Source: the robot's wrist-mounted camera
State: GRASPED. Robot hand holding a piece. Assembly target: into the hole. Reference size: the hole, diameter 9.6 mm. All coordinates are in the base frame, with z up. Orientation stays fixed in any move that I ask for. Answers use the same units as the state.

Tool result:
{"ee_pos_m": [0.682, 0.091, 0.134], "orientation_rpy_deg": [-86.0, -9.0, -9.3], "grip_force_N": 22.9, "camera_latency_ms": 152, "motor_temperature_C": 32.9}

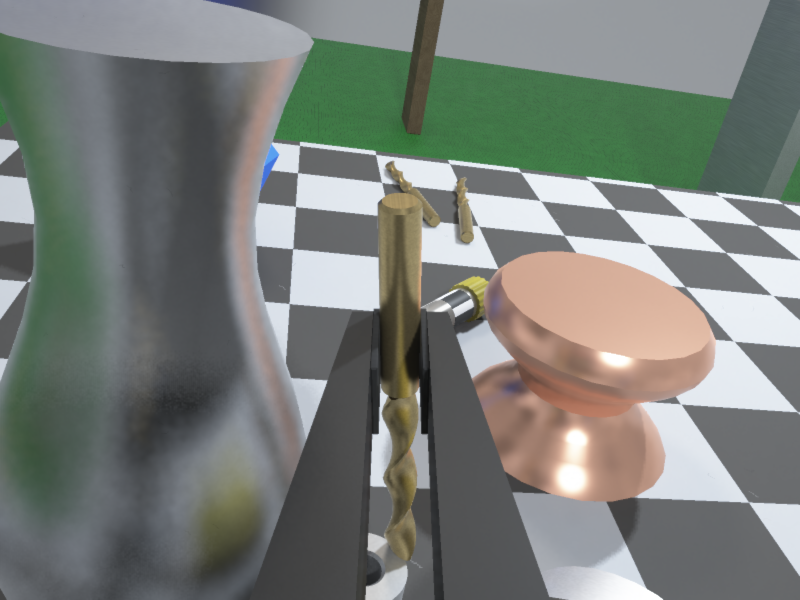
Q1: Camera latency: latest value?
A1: 152 ms
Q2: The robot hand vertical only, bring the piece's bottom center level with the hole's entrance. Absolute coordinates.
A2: [0.682, 0.091, 0.133]
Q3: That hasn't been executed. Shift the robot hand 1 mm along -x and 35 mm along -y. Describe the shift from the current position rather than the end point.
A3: [-0.001, -0.035, 0.000]
